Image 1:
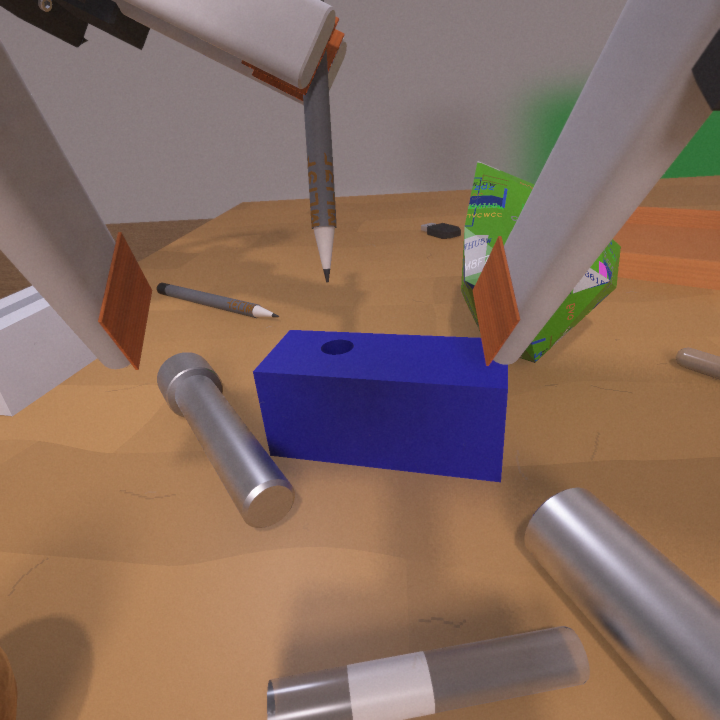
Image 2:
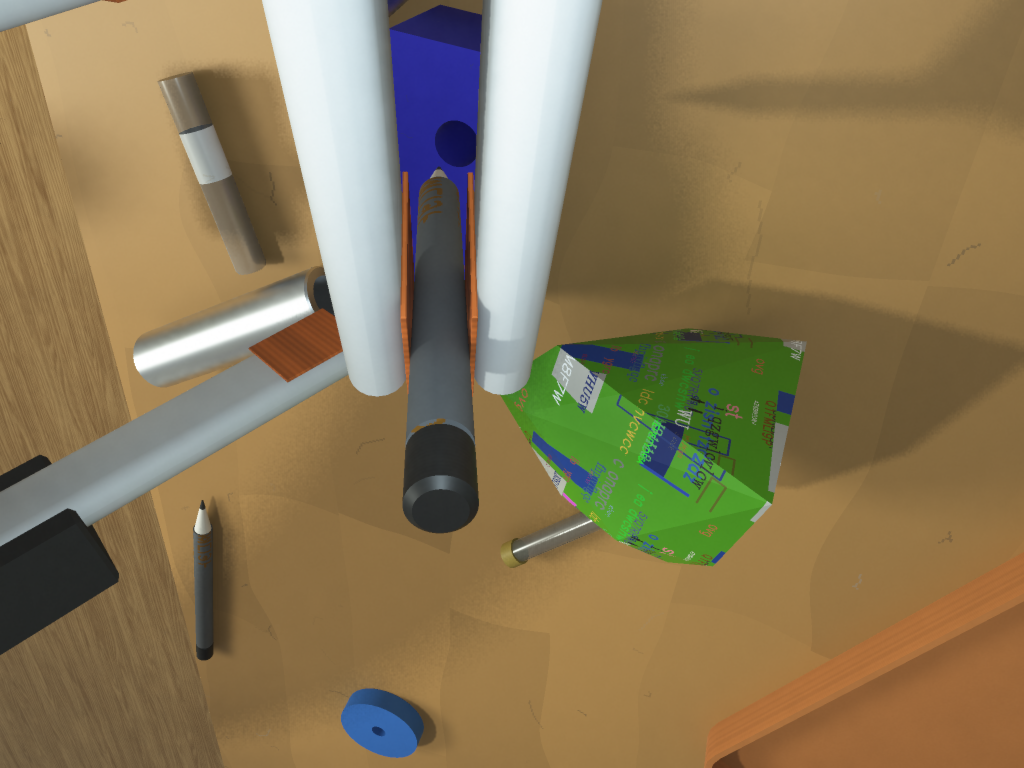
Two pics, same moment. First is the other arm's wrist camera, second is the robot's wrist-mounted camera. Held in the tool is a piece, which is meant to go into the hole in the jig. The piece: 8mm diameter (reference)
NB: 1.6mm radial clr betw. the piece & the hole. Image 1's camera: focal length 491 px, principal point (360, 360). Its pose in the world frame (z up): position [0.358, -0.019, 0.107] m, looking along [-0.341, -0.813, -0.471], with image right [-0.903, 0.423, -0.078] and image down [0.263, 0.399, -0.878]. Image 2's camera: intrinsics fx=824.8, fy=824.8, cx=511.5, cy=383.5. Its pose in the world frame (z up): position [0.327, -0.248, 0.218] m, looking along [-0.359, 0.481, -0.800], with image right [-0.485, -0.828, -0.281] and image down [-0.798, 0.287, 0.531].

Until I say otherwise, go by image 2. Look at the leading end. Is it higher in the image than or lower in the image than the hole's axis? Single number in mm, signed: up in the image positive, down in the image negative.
2
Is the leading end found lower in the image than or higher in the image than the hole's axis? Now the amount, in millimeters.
Higher, 2 mm
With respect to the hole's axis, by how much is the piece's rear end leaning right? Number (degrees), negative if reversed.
21
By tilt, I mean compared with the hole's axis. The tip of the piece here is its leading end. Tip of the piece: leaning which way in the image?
Left
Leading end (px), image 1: (327, 282)
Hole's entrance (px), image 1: (337, 347)
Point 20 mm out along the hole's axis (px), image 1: (331, 290)
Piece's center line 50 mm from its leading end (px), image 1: (317, 118)
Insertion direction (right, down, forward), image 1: [0.08, 0.88, 0.47]
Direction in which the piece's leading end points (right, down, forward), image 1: [0.05, 0.99, 0.13]
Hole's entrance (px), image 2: (456, 144)
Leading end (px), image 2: (438, 168)
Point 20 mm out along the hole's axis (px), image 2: (426, 171)
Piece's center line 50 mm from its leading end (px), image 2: (439, 266)
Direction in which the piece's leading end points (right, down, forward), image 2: [-0.08, -0.54, 0.84]
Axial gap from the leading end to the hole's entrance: 22 mm
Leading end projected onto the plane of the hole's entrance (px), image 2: (471, 139)
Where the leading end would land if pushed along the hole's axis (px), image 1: (334, 342)
